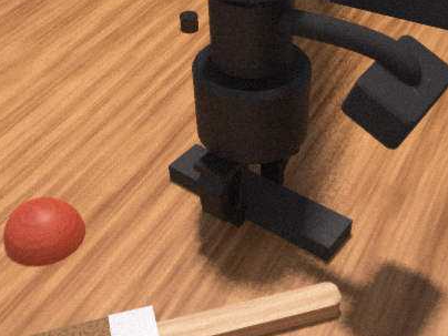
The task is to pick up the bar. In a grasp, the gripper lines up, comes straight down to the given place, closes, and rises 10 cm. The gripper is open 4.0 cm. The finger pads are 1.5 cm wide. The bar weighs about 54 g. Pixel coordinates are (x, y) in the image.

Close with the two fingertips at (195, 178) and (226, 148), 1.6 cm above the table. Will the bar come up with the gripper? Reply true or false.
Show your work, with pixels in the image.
Way in: clear.
Between the pads: nothing. They close 0.2 cm short of it.
Answer: false
